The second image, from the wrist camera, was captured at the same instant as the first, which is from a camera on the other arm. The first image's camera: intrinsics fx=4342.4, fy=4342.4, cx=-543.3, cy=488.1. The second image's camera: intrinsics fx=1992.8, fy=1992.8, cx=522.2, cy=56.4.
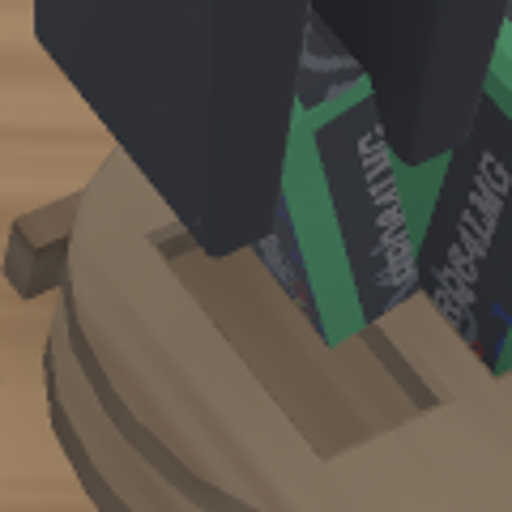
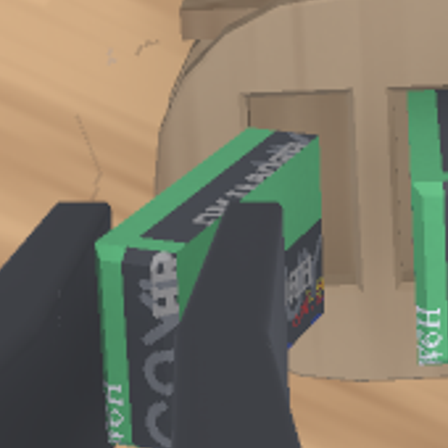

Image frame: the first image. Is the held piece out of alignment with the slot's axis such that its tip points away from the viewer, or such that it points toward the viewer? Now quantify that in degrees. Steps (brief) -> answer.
Tip at (302, 231)
10 mm back along its center line: (282, 162)
If it were straight, that would be at (330, 138)
The difference has a component of 29.7 px toward the viewer
At about 11.68 px/mm, that's 29.7 / 11.68 = 2.5 mm
Its tail end leans asin(2.5 / 10) = 14° that way, so its tip points away from the viewer
=> away, 14°
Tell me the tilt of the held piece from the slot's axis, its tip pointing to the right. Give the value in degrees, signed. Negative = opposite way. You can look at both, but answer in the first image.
15
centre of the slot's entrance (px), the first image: (298, 316)
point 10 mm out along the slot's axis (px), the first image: (325, 228)
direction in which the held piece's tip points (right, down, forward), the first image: [0.30, 0.40, 0.87]
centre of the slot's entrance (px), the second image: (301, 195)
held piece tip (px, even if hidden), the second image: (290, 216)
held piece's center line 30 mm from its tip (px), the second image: (143, 348)
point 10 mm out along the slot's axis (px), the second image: (298, 234)
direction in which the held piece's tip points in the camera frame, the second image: [0.29, -0.28, 0.91]
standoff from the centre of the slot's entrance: 8.6 mm
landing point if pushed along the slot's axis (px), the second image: (294, 183)
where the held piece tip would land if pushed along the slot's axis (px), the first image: (279, 307)
